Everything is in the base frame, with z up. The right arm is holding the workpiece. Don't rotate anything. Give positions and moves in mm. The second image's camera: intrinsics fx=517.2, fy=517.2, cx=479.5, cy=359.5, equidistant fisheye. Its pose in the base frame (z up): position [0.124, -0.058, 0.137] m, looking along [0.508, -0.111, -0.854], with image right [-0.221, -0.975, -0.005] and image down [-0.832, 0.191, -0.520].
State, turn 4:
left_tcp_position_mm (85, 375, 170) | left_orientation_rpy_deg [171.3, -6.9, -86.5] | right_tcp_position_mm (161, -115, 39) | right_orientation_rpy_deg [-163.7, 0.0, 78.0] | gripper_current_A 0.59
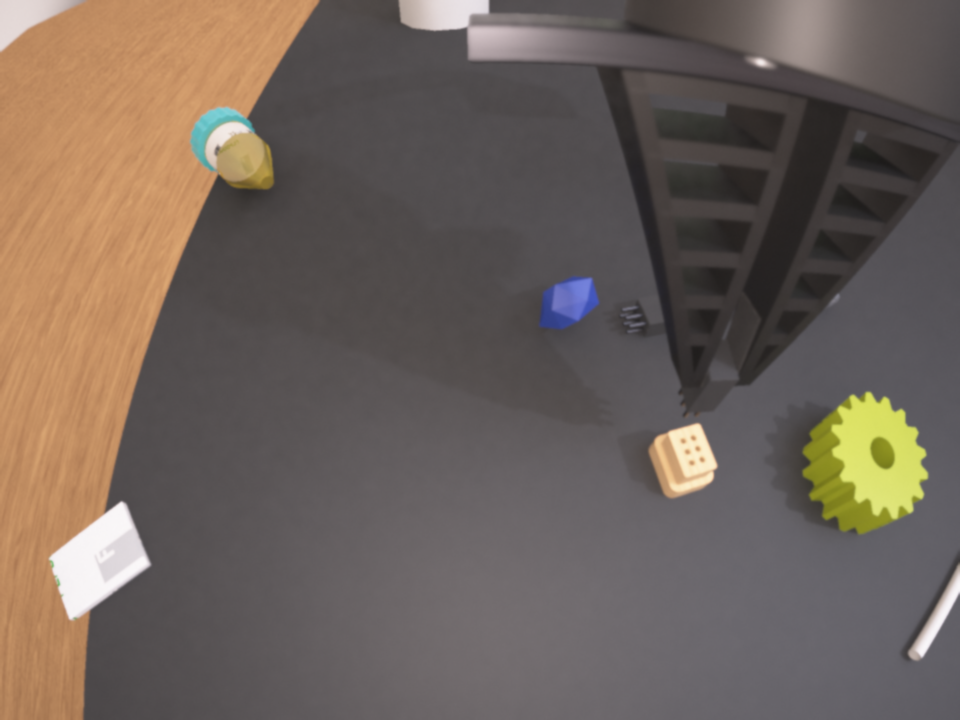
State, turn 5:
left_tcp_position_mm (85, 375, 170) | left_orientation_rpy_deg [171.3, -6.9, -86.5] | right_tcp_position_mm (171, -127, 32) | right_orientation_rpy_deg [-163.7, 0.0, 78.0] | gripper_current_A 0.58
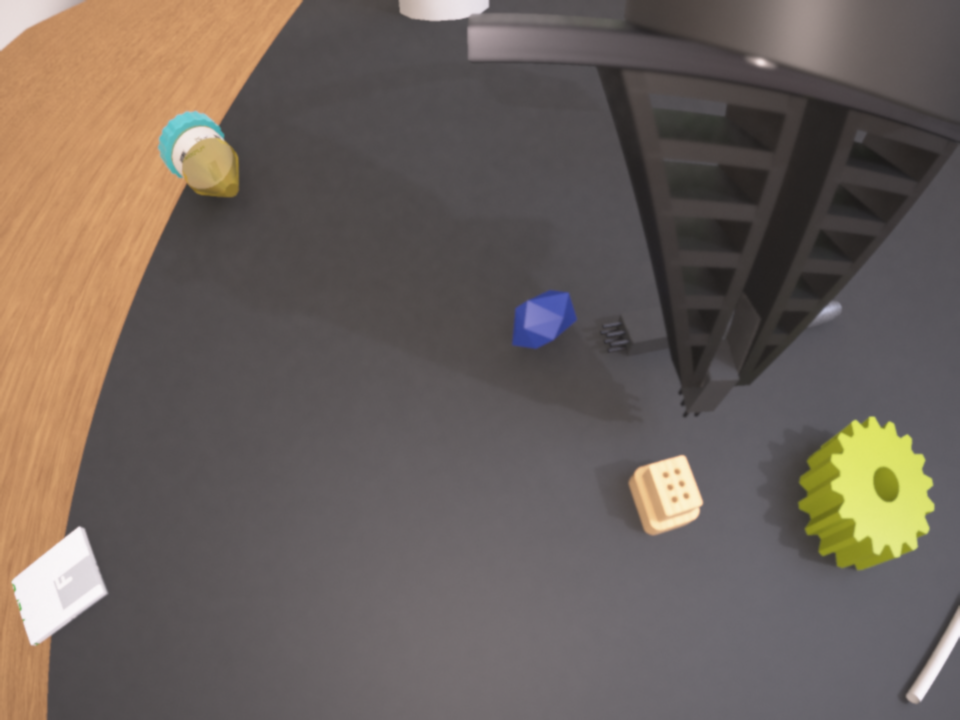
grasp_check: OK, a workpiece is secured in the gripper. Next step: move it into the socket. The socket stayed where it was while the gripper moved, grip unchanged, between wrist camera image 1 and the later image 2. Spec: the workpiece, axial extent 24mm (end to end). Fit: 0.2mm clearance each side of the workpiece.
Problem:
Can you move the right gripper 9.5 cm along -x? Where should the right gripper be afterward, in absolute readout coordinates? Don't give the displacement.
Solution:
(76, -127, 32)
